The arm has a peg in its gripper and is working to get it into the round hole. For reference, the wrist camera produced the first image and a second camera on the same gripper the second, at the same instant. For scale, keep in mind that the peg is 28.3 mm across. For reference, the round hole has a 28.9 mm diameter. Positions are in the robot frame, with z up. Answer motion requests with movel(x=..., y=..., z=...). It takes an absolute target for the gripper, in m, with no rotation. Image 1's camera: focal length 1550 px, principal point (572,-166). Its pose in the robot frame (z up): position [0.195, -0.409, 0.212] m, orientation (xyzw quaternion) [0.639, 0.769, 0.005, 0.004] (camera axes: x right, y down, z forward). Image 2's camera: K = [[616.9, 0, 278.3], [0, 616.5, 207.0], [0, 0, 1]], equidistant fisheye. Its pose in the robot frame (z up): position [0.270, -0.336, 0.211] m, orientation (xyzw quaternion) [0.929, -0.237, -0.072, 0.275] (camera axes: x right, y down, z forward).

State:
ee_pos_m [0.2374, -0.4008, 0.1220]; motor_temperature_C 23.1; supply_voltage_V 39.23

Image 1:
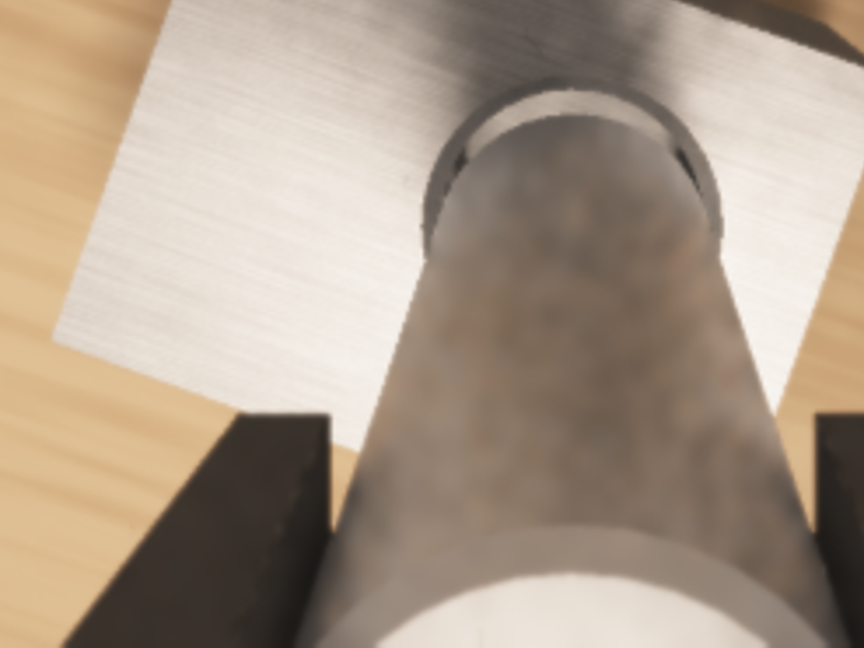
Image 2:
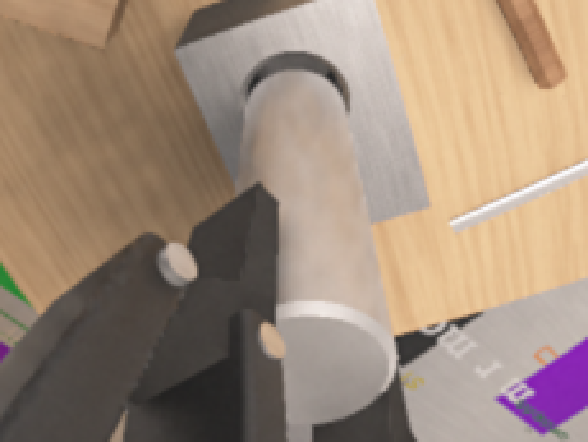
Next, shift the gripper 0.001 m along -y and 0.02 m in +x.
movel(x=0.2574, y=-0.4018, z=0.1220)
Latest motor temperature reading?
23.1 C
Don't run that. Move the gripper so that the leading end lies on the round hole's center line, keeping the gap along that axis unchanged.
movel(x=0.2374, y=-0.4009, z=0.1220)
